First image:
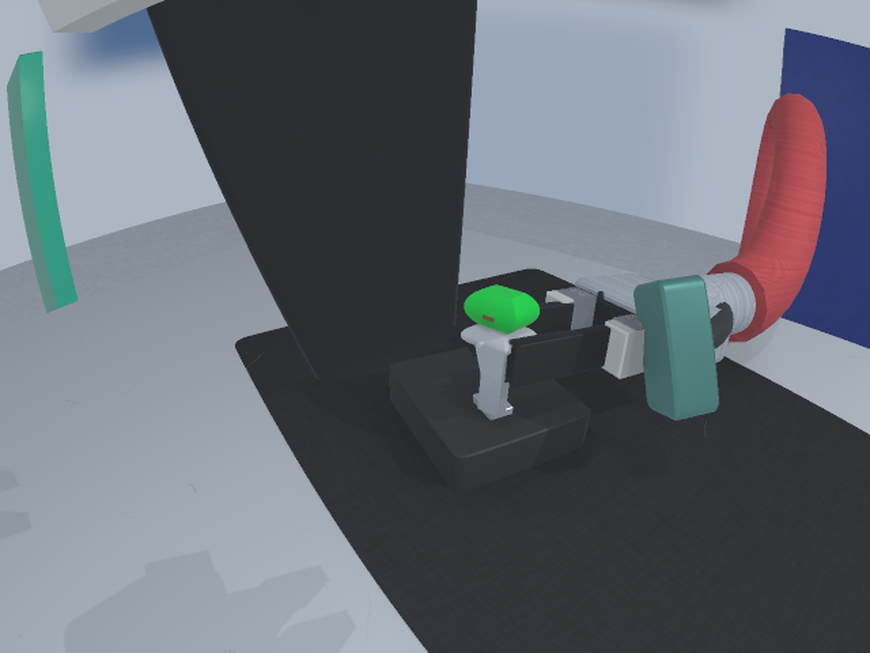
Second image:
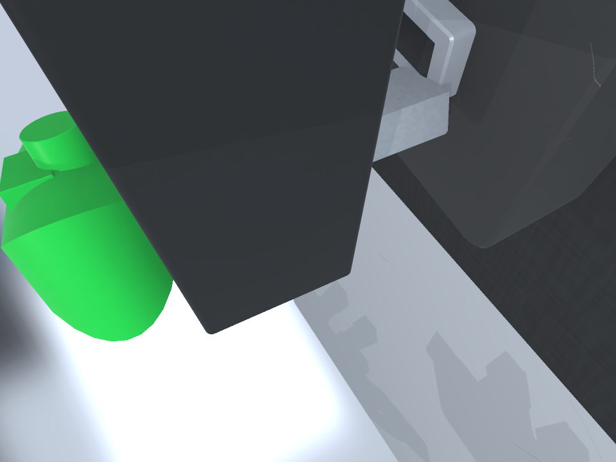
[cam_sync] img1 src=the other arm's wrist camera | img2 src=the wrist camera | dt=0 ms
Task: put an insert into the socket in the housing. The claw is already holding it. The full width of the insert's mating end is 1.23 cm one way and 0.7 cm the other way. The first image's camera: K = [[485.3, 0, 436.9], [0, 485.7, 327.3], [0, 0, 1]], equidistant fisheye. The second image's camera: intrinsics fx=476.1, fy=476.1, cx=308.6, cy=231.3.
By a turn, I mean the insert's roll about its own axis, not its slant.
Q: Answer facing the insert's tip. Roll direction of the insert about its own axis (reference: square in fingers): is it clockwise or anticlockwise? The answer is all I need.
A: clockwise

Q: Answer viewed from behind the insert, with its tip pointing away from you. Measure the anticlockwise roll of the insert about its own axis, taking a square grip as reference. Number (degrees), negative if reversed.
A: 22

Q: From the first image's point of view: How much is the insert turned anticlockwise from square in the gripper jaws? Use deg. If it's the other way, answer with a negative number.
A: 22
